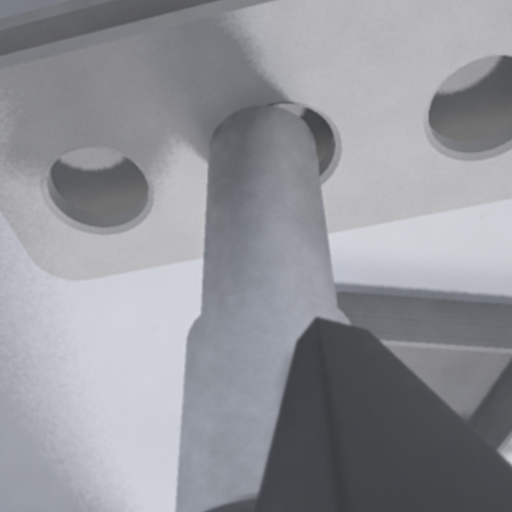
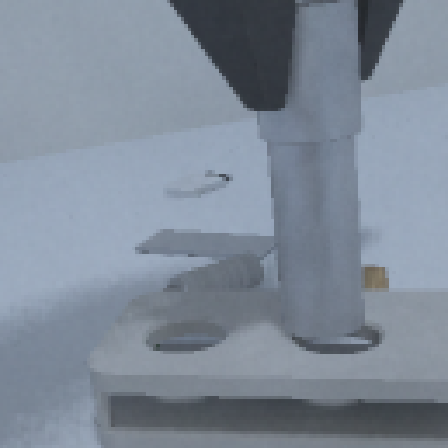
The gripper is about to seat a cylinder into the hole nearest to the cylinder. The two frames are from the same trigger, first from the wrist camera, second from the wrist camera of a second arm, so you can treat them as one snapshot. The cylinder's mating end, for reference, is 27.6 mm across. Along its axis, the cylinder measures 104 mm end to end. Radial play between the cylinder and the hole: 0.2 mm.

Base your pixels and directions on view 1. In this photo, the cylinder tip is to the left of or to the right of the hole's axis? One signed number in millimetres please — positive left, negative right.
+5.4

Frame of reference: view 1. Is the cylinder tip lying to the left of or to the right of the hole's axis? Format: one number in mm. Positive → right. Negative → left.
-5.4

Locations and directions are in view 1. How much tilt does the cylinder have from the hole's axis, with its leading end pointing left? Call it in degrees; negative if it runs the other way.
-1

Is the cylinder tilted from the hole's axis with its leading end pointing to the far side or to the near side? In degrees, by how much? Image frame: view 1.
far side, 1°

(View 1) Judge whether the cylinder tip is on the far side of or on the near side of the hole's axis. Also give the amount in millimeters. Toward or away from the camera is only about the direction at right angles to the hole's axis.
near side, 3.1 mm

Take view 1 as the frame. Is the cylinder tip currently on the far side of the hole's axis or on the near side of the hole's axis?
near side
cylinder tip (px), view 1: (262, 152)
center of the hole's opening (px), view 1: (282, 153)
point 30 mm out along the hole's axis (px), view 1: (292, 229)
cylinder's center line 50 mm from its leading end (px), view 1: (268, 292)
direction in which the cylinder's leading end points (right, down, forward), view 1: [0.01, -0.73, 0.69]
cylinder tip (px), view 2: (323, 322)
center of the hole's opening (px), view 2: (338, 334)
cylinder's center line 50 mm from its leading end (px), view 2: (313, 177)
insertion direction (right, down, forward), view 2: [0.08, 0.94, 0.32]
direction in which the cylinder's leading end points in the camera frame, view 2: [0.10, 0.95, 0.30]
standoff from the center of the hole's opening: 2.7 mm
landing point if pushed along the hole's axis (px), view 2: (323, 329)
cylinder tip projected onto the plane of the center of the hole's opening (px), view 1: (261, 146)
